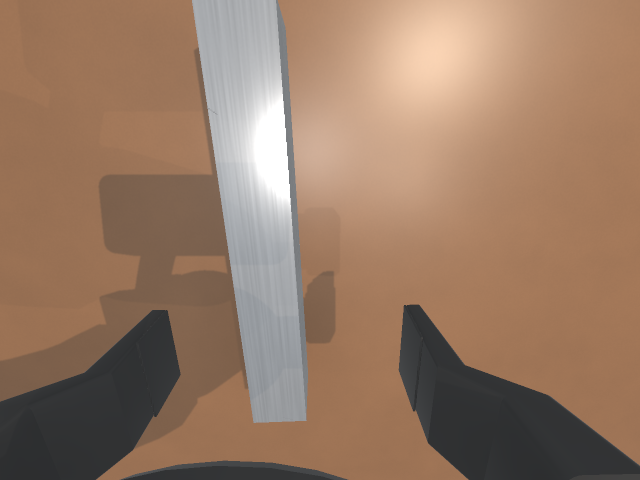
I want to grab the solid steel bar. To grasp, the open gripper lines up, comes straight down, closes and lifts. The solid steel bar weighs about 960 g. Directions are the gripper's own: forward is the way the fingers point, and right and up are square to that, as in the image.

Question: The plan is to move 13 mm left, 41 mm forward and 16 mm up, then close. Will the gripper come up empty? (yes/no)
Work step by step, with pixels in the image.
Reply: Open fingertips: (181, 247) and (347, 244)
Their height above the table: 20 mm
Way in: clear.
The fingers overlap it by 10 mm from their tips.
Width at the pads: 24 mm
Once gripped, the pads press on it head-on.
Weight: about 960 g
Center of mass: (268, 243), 1 mm horizontally from the middle of where it's gripped
The pads can hold that.
Answer: no

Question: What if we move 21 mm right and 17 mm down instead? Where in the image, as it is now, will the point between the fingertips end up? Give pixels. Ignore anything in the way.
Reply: (355, 385)
